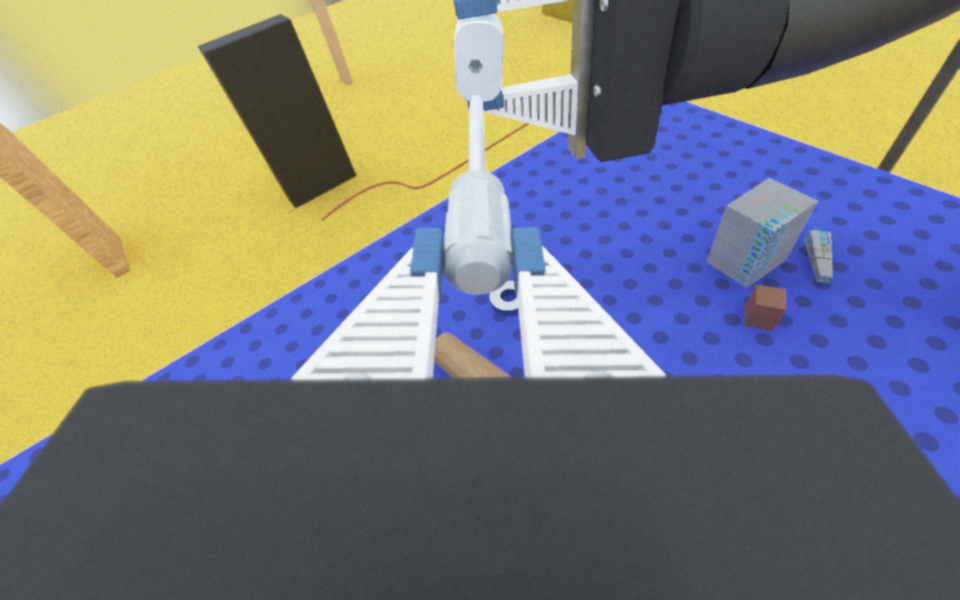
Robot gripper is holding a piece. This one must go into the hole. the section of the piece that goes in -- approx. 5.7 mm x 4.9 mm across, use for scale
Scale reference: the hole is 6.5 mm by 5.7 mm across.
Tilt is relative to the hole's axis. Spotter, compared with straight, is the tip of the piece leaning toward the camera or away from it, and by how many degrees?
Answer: Away from the camera, 2°
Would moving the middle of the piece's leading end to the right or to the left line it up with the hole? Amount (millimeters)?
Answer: 1 mm left
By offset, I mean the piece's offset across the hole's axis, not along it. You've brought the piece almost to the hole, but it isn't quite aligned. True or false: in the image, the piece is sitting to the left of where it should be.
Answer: False
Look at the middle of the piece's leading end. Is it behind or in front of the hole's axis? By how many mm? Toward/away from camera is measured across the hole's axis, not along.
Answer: 8 mm behind
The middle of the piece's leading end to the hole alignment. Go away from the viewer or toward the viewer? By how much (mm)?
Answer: 8 mm toward
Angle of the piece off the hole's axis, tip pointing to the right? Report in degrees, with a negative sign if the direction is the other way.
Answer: -1
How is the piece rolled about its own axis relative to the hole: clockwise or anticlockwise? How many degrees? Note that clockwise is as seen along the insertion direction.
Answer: 12° anticlockwise
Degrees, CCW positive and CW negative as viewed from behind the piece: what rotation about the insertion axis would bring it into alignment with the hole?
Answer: -12°
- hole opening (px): [475, 66]
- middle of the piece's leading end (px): [476, 100]
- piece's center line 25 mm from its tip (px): [476, 125]
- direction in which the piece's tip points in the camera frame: [-0.01, -0.70, 0.72]
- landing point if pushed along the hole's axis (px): [476, 86]
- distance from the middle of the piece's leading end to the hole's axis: 8 mm
